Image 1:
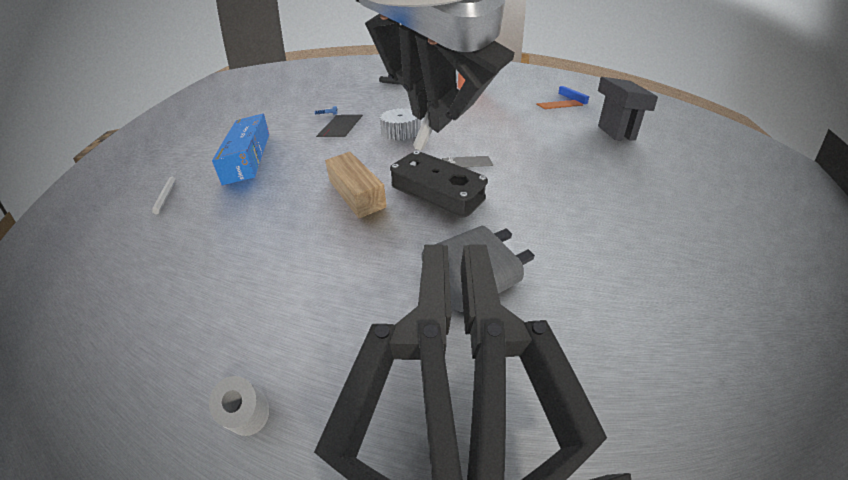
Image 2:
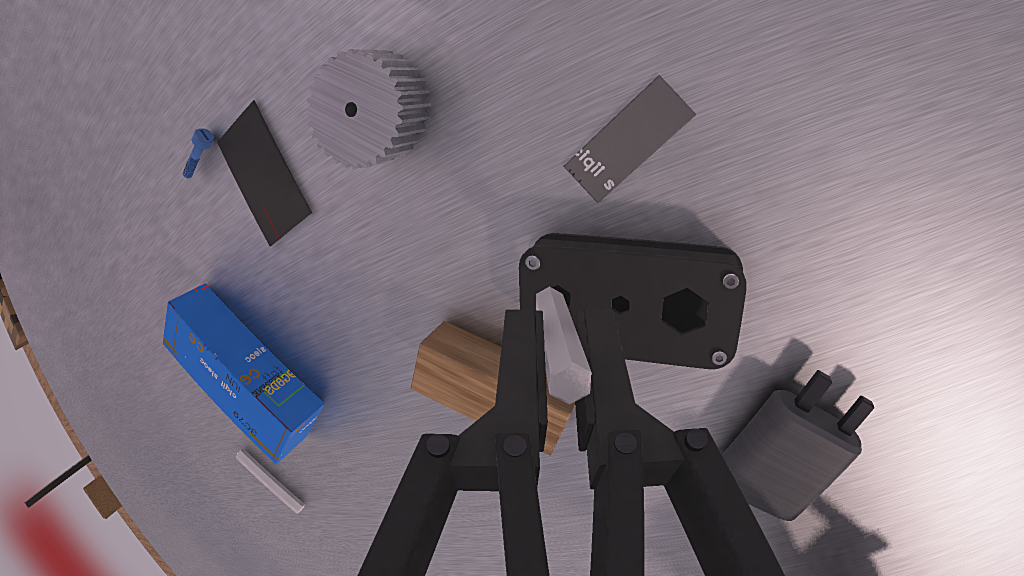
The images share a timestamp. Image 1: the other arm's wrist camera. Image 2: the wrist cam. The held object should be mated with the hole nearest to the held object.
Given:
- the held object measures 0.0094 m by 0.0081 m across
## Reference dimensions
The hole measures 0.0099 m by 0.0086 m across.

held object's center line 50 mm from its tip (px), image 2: x=565, y=363
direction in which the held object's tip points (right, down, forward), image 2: [0.00, -0.25, 0.97]
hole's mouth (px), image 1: x=414, y=162
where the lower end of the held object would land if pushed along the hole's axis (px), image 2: x=559, y=286
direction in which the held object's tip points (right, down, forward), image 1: [-0.34, 0.62, 0.71]
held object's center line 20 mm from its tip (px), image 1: x=426, y=127
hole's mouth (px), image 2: x=557, y=298
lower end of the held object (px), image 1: x=418, y=147
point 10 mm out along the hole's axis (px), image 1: x=414, y=151

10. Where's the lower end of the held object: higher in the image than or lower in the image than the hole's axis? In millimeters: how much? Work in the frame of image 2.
higher, 4 mm

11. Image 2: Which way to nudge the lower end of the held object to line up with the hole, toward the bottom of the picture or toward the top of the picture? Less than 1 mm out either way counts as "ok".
down
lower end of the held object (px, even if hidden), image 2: x=549, y=300
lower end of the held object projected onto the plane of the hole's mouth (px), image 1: x=418, y=160

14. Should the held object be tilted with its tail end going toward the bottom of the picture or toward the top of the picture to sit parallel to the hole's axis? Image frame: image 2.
down

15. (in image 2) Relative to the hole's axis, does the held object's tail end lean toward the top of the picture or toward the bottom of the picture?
up
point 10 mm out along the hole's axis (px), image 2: x=549, y=310

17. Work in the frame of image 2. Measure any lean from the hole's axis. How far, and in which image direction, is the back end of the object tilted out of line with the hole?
20° to the right

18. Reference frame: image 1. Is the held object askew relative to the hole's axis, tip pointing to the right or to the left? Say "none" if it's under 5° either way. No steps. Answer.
left

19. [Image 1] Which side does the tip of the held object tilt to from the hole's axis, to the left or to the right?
left
